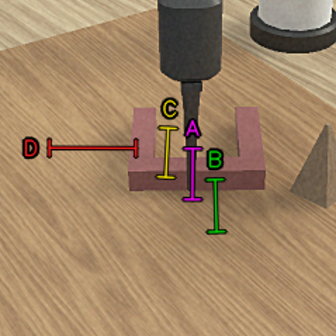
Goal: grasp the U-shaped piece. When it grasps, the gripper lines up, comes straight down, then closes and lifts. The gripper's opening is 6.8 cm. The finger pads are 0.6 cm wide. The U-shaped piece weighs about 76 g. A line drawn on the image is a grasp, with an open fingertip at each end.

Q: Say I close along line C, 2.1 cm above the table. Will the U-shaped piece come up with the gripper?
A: No
